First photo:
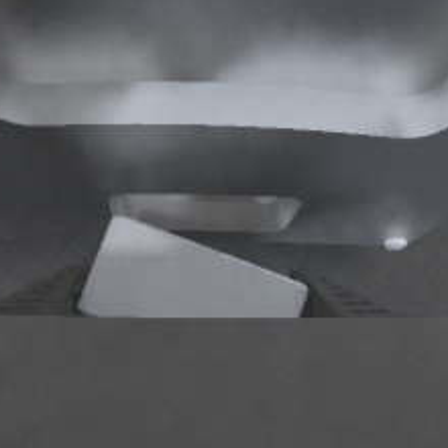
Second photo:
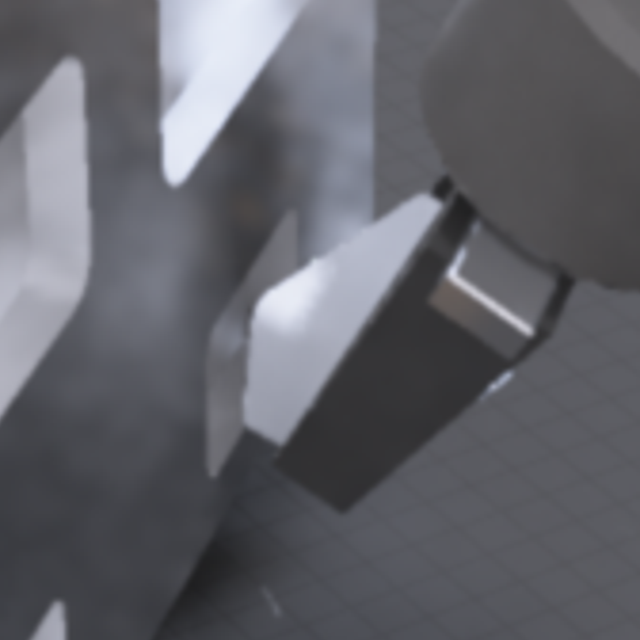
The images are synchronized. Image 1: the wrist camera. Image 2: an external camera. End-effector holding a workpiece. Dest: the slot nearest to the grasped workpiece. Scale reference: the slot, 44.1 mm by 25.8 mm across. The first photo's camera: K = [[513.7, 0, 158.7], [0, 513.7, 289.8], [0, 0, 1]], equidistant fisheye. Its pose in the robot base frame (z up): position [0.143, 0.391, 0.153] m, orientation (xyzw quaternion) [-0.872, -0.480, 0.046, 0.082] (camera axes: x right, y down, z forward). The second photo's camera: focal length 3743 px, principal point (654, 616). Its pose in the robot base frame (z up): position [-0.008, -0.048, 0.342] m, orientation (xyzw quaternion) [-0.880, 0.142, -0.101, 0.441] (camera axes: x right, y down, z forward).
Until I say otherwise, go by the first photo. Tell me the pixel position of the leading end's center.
(209, 257)

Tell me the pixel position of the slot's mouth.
(203, 214)

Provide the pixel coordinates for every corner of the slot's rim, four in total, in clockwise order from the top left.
(106, 193), (307, 198), (281, 232), (116, 229)

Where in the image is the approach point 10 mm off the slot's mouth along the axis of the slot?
(204, 254)

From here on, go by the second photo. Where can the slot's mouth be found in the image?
(253, 339)

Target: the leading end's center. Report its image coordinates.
(334, 307)

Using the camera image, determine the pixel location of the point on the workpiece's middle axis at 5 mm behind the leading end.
(360, 321)

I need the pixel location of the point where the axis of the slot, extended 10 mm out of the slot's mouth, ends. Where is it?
(316, 350)

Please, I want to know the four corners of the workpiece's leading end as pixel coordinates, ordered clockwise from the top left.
(254, 301), (425, 189), (408, 313), (241, 428)

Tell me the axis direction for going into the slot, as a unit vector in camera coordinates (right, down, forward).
[-0.97, -0.18, 0.15]

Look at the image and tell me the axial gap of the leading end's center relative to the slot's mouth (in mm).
12.6 mm

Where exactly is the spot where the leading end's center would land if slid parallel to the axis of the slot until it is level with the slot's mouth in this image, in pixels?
(254, 293)

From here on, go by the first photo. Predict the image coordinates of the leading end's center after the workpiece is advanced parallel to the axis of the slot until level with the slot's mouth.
(208, 203)

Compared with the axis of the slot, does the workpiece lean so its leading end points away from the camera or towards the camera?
Towards

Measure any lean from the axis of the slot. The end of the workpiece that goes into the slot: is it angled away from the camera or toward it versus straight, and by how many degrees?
Toward the camera, 5°

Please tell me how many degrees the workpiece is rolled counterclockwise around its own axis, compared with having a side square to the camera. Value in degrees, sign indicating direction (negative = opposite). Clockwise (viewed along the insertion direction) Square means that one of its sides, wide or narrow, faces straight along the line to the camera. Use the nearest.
0

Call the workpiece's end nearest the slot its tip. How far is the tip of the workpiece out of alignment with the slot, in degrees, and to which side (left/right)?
21 degrees, right

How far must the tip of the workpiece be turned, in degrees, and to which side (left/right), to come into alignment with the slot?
21 degrees, left

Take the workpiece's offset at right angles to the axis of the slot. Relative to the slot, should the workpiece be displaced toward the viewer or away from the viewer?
Away from the viewer
